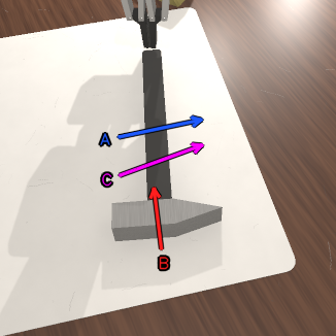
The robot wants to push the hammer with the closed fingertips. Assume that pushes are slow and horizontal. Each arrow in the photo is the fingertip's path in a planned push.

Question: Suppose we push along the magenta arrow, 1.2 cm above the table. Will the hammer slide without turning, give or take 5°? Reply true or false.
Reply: false
